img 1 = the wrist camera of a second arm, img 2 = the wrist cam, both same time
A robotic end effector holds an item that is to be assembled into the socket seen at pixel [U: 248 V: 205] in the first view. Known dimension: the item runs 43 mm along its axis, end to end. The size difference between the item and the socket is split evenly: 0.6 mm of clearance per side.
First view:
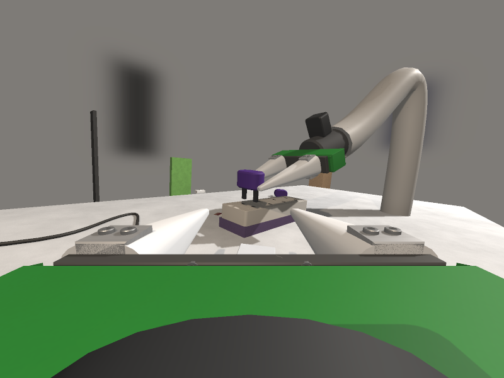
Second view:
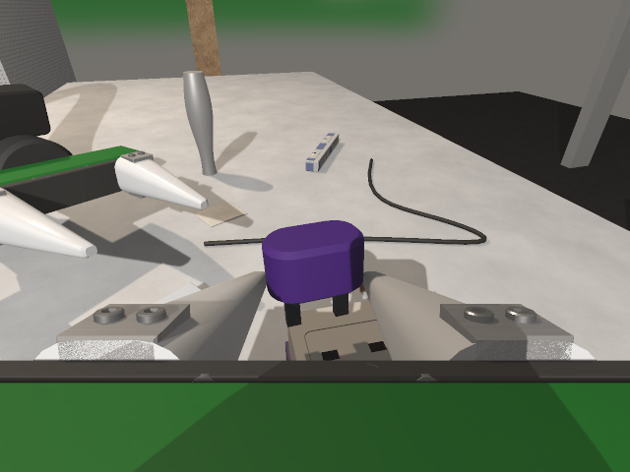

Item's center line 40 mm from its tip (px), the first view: (250, 172)
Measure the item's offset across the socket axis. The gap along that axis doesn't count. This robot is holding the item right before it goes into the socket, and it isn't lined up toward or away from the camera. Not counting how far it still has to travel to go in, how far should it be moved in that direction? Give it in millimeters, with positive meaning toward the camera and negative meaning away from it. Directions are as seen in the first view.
-18 mm
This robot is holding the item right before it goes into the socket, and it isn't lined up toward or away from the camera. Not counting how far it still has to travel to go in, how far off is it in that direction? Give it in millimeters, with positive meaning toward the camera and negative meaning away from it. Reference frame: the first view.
+18 mm
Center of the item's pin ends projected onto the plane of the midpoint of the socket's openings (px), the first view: (249, 208)
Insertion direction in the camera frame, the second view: [0.00, 0.85, 0.53]
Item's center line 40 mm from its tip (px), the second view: (313, 240)
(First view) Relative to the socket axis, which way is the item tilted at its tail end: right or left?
Left
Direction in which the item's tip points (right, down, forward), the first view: [-0.03, 0.97, 0.22]
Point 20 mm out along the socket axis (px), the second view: (356, 318)
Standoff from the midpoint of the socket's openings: 11 mm
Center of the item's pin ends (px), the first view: (249, 200)
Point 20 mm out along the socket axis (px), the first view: (248, 192)
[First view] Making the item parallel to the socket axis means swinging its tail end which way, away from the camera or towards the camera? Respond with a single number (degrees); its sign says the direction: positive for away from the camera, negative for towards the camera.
5
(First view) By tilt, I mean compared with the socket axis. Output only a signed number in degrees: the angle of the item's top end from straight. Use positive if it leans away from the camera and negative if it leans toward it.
-5
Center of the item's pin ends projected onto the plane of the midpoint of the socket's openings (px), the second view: (317, 336)
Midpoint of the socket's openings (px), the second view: (354, 351)
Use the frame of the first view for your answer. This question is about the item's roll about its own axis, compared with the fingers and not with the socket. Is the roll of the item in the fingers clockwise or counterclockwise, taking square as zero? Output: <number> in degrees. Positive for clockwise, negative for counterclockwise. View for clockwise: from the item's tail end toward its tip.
-15
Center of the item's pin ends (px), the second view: (317, 318)
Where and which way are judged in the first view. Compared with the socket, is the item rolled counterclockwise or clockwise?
Counterclockwise
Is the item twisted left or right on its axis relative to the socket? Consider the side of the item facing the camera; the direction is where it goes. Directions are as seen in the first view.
Right
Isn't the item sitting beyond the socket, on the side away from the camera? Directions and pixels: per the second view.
Yes
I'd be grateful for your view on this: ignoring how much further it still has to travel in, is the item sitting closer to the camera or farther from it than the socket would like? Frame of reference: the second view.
farther
